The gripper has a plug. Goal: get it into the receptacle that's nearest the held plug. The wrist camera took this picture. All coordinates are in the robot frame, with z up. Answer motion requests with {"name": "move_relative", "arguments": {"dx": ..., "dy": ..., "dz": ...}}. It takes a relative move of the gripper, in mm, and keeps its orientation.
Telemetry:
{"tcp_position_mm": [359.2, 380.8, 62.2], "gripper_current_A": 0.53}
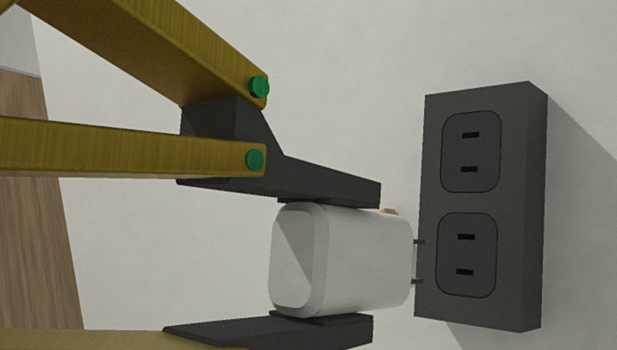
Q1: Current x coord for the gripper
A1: 359.2 mm
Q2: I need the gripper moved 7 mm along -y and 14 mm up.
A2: {"name": "move_relative", "arguments": {"dx": 0.0, "dy": -7.0, "dz": 14.0}}
